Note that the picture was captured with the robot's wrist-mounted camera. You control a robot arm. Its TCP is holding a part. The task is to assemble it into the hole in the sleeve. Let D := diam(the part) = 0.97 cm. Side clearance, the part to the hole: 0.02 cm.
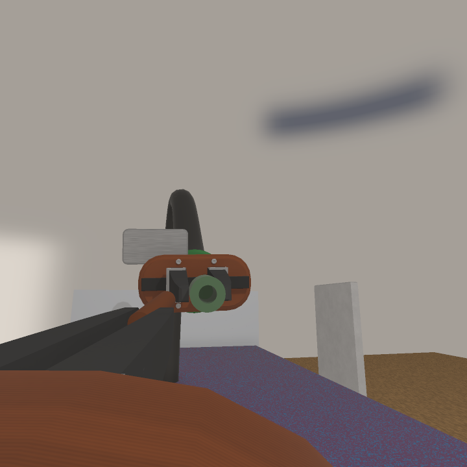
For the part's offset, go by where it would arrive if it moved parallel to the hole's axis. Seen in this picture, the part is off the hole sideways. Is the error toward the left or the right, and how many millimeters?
Toward the left, 22.4 mm

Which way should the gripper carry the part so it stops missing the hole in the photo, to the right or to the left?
It should carry it to the right.

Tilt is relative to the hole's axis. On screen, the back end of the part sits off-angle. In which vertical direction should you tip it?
Up

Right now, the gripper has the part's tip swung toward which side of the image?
Right

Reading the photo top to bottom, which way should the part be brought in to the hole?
Toward the top

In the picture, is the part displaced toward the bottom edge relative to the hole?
Yes

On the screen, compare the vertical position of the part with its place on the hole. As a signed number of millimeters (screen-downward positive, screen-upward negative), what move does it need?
-2.6 mm
